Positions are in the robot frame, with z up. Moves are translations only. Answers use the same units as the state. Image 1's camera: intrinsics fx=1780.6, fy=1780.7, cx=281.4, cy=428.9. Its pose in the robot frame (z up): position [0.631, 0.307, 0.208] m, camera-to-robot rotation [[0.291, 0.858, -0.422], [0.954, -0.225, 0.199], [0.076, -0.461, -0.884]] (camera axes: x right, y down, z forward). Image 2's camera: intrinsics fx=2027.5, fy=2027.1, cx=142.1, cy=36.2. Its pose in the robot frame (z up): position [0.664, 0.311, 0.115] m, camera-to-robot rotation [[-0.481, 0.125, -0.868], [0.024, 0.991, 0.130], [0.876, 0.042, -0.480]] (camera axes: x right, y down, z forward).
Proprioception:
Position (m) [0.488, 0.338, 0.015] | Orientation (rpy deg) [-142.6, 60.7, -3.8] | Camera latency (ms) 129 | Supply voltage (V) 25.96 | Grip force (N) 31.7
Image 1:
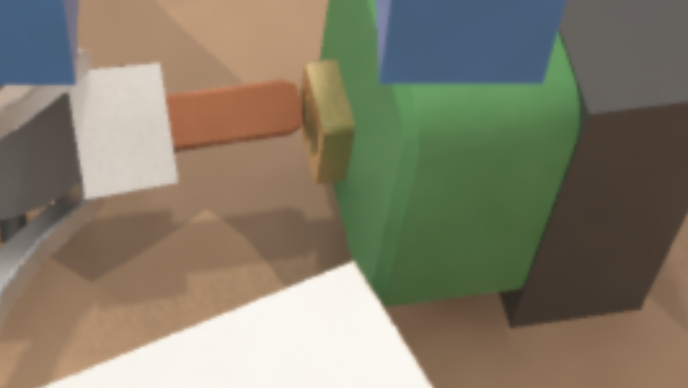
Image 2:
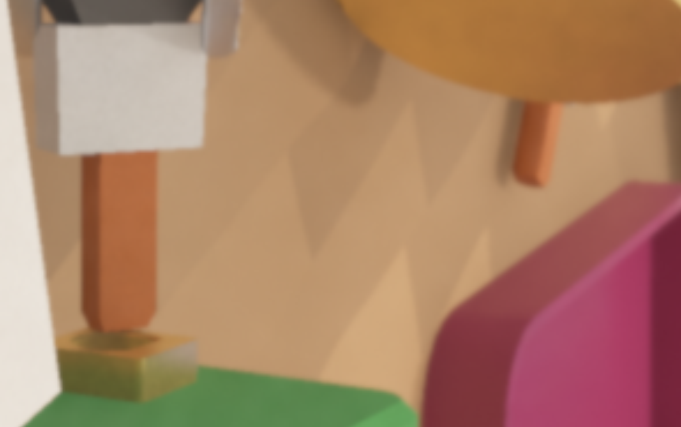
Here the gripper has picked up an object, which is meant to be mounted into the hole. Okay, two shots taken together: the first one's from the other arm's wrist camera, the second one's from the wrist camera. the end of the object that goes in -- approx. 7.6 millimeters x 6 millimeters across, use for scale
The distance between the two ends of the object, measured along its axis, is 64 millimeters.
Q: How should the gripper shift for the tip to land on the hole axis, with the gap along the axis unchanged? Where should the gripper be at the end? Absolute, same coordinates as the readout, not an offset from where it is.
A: [0.493, 0.338, 0.018]
